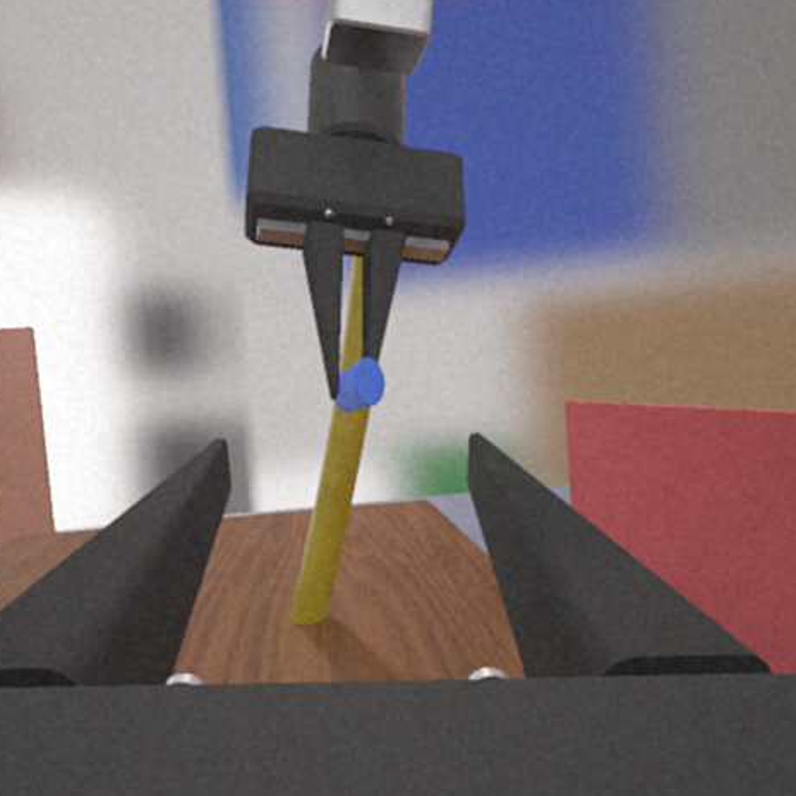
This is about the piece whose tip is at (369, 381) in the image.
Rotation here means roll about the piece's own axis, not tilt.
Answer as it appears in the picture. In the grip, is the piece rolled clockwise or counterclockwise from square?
counterclockwise
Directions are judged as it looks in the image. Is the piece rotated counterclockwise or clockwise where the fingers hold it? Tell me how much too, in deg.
counterclockwise, 9 degrees
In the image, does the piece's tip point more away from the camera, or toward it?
toward
